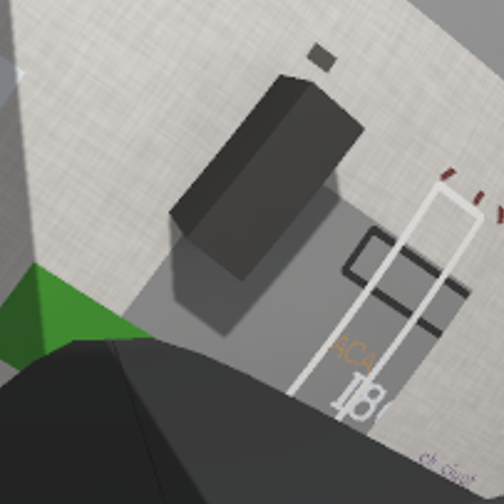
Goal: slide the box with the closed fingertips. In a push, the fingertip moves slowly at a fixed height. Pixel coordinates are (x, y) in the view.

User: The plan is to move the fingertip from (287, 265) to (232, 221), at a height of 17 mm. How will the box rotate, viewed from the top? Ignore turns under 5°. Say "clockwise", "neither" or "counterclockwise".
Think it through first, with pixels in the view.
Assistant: In the view, it goes mostly left.
The center of mass is at (263, 173).
The push's line passes below the center of mass.
Pushing left, below the center of mass, turns it clockwise.
Answer: clockwise
